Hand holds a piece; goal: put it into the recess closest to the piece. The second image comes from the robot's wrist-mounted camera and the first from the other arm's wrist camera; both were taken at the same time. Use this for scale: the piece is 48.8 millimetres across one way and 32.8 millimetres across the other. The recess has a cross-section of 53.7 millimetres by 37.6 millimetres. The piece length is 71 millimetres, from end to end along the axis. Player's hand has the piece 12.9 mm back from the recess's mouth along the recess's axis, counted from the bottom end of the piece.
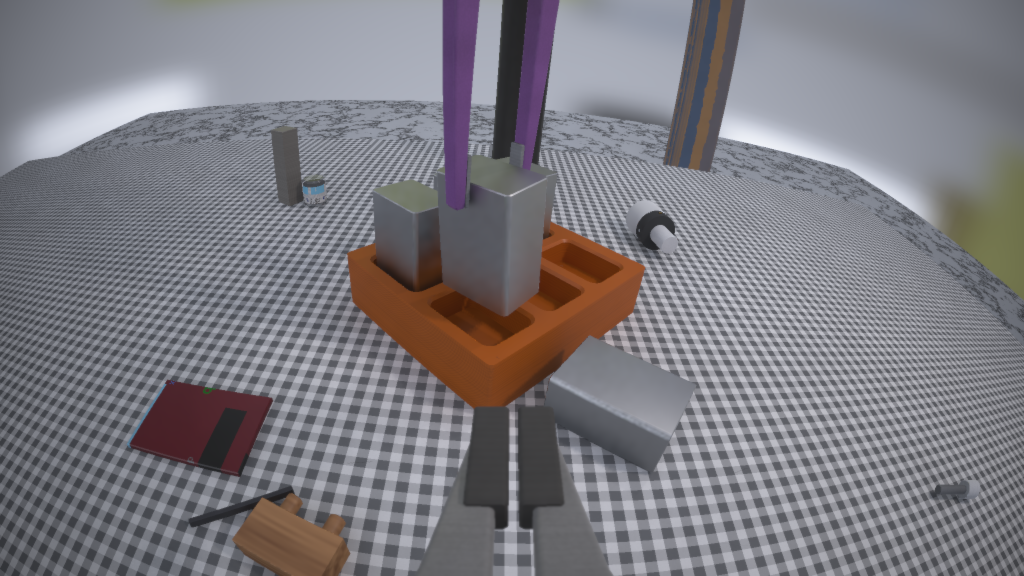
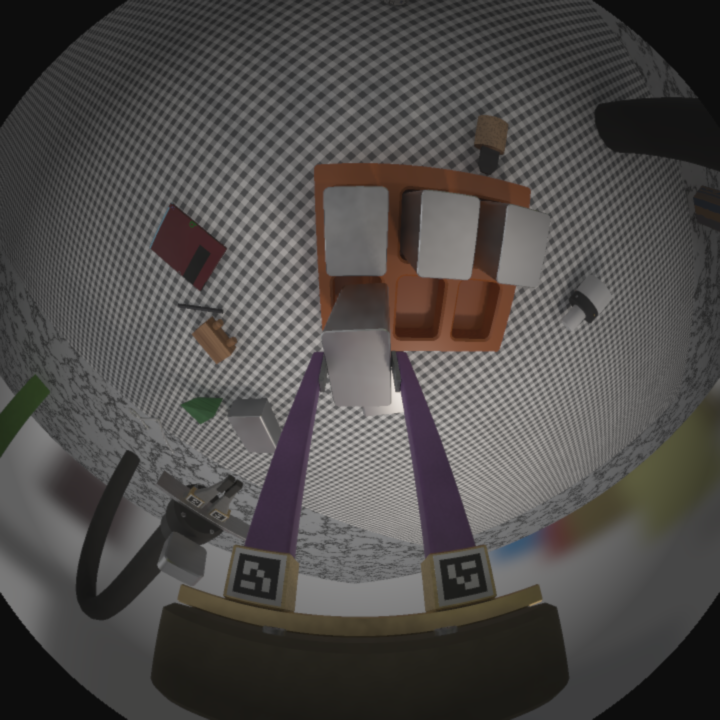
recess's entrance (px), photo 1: [480, 310]
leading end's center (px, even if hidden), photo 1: [490, 287]
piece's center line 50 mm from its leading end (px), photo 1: [490, 209]
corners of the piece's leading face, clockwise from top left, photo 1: [441, 283], [477, 260], [539, 290], [504, 317]
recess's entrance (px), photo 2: [357, 308]
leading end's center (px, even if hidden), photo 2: [367, 315]
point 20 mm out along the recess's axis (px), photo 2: [357, 319]
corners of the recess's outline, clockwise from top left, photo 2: [331, 276], [382, 276], [380, 338], [334, 338]
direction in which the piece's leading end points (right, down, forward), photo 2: [0.09, -0.56, 0.82]
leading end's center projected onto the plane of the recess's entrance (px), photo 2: [366, 308]
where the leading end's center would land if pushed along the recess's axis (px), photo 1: [488, 305]

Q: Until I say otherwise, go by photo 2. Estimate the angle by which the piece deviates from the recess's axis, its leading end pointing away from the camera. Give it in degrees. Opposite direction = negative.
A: 0

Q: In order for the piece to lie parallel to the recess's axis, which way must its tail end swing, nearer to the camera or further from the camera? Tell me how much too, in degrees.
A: 0°

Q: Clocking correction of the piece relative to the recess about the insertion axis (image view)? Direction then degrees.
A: CW 5 deg

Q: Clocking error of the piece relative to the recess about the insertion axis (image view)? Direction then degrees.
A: CCW 5 deg

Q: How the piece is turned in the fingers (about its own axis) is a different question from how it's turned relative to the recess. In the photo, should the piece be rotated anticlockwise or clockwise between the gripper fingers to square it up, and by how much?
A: It should be rotated 5° clockwise between the fingers.

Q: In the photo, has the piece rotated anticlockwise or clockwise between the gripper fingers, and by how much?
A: It has rotated 5° anticlockwise between the fingers.

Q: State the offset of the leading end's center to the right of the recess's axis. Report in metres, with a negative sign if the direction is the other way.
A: 0.007

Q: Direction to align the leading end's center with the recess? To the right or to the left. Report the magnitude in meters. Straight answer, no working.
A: left, 0.007 m

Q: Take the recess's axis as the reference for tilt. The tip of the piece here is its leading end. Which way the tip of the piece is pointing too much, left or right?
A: It points too much to the right.

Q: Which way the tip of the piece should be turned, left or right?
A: It should be turned to the left.

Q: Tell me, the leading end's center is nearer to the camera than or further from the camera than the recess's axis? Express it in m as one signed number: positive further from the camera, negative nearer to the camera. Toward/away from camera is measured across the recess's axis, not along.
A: 0.000

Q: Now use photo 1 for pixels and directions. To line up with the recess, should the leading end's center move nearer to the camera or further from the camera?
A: nearer

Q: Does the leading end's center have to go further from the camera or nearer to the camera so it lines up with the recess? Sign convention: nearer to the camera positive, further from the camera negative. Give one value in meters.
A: 0.006
